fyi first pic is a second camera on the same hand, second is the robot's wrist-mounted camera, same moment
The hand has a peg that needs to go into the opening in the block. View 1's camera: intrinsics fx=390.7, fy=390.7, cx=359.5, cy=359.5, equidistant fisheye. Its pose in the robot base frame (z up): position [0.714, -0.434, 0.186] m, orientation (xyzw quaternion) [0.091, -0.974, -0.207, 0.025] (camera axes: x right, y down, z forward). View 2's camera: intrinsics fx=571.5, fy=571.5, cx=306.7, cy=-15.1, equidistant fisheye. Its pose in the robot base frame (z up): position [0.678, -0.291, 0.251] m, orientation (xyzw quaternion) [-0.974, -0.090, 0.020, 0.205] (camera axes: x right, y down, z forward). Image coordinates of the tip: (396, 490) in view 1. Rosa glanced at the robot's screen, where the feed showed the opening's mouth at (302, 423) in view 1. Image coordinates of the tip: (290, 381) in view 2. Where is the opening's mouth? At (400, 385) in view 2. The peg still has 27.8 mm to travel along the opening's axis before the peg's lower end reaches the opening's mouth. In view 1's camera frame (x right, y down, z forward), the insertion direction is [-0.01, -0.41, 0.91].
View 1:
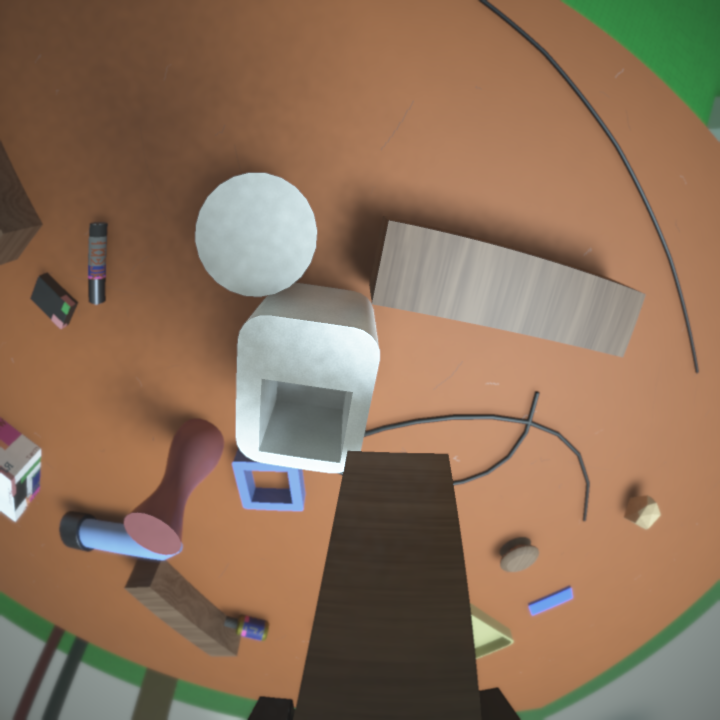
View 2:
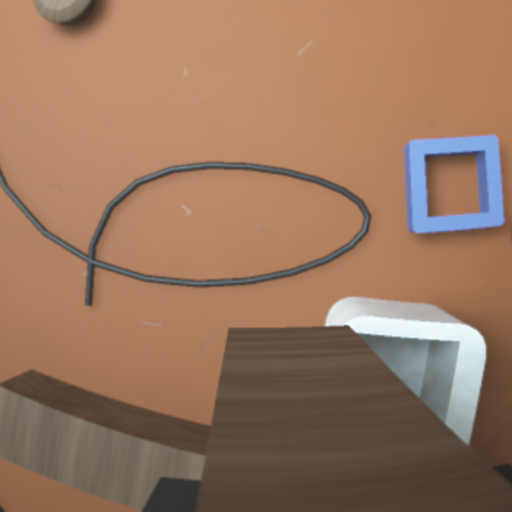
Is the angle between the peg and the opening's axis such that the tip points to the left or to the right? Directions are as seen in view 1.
right

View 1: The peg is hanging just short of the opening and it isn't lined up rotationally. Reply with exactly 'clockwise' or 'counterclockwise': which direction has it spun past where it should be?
counterclockwise

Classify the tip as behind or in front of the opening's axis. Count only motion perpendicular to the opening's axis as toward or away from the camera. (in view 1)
behind

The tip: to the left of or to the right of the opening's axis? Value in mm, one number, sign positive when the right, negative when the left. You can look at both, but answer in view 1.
36.4

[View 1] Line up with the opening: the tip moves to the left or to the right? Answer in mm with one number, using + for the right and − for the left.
-36.4

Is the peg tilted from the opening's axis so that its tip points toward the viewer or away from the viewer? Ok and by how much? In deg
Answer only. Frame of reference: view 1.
away, 1°
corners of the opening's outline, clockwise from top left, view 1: (261, 378), (352, 392), (340, 463), (258, 451)
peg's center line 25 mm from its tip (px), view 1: (394, 541)
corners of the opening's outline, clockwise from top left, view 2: (356, 332), (460, 340), (442, 434), (339, 427)
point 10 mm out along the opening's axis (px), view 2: (405, 393)
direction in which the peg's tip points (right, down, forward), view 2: [-0.10, 0.38, 0.92]
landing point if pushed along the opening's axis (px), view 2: (292, 360)
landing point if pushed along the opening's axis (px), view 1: (390, 444)

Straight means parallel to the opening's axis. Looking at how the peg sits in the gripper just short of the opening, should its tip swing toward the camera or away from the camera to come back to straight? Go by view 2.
Its tip should swing 2° away from the camera.

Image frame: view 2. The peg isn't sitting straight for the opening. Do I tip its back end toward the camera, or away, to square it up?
Toward
